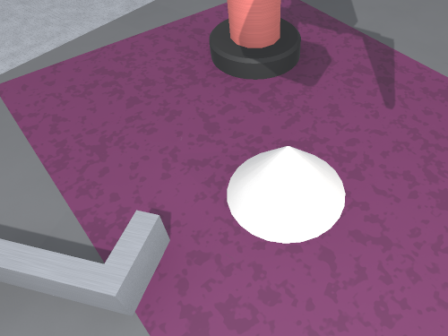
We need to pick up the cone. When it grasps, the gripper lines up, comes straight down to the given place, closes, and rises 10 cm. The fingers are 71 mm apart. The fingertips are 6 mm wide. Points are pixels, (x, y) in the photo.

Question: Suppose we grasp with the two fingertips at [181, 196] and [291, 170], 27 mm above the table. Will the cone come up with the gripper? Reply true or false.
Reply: false
